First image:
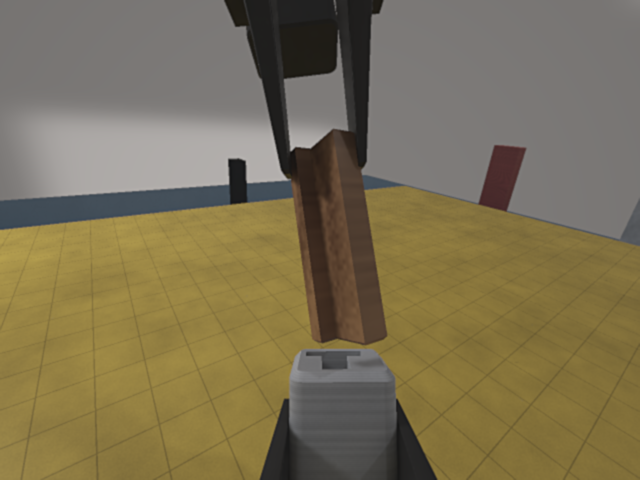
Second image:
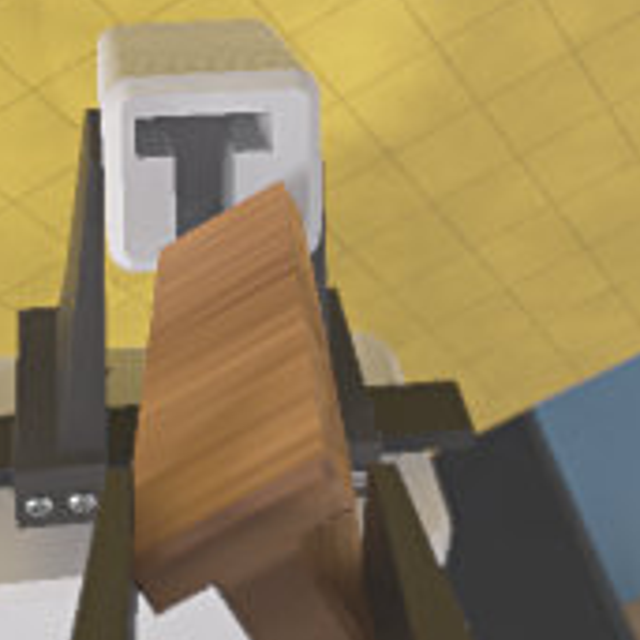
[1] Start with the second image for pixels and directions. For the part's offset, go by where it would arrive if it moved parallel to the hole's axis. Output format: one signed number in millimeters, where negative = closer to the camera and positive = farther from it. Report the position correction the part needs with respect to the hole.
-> -11.8

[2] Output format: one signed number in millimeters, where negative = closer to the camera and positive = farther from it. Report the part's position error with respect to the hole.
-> 11.8

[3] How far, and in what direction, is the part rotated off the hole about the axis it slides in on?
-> 31 degrees counterclockwise

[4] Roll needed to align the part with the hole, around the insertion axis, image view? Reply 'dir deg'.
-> cw 31

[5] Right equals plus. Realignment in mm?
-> -2.6 mm

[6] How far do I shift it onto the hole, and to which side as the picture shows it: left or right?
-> 2.6 mm to the left

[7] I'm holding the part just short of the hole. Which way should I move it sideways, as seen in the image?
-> Left.

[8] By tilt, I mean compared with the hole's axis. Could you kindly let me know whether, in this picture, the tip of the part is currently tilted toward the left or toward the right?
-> The tip is tilted toward the right.

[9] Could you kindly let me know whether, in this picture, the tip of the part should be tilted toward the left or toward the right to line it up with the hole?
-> The tip should be tilted toward the left.
